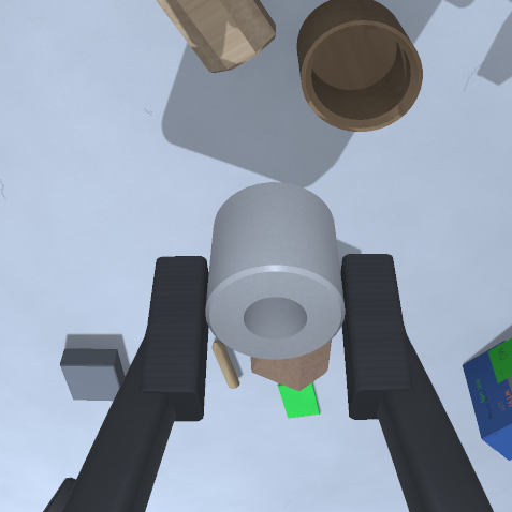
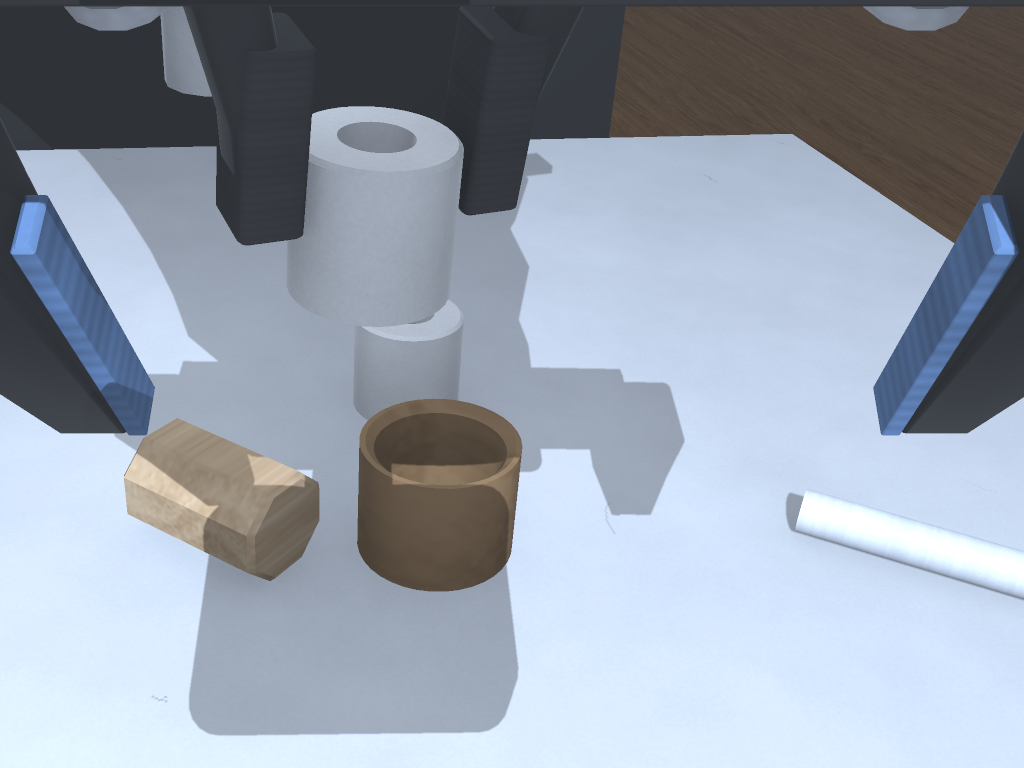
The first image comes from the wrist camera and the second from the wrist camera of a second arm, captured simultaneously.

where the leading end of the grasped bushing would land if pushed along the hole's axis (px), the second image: (363, 515)
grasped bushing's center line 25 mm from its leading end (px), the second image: (376, 150)
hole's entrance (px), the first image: (362, 78)
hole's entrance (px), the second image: (441, 441)

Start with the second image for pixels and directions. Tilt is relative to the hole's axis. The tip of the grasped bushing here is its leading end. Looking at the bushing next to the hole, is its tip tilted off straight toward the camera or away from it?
Its tip is tilted off away from the camera.

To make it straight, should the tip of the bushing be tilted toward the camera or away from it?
The tip should be tilted 3° toward the camera.
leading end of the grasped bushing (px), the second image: (369, 284)
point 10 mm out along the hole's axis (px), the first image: (367, 91)
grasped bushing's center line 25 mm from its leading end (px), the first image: (275, 310)

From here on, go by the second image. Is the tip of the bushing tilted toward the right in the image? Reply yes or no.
no

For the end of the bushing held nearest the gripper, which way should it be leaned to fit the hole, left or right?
left
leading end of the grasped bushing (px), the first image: (274, 231)
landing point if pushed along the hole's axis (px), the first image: (272, 132)

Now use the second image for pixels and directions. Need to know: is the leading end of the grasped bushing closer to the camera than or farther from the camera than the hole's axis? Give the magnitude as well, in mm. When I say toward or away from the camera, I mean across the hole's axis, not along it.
closer, 27.7 mm

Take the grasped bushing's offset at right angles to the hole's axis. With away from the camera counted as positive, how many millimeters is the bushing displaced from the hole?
-27.7 mm
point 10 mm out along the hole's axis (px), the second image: (443, 402)
